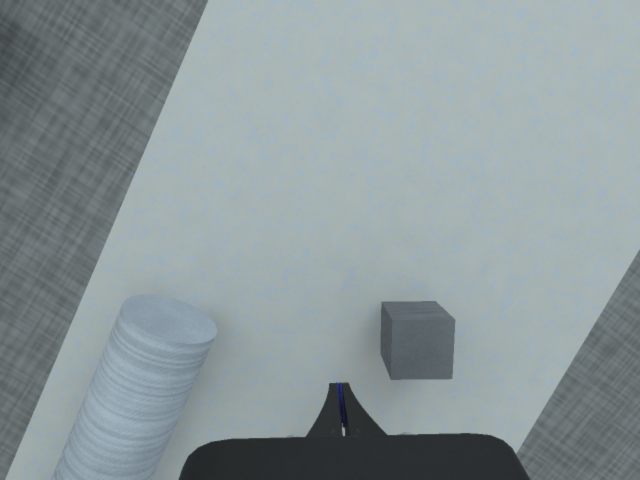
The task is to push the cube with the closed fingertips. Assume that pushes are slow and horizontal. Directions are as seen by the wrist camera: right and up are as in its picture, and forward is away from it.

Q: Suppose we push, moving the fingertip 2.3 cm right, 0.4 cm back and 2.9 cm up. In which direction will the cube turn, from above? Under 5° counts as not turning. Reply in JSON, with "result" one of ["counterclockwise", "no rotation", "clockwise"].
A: {"result": "clockwise"}

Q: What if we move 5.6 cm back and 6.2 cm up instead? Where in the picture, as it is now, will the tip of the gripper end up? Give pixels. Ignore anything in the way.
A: [348, 240]

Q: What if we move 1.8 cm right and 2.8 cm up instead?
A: [379, 320]
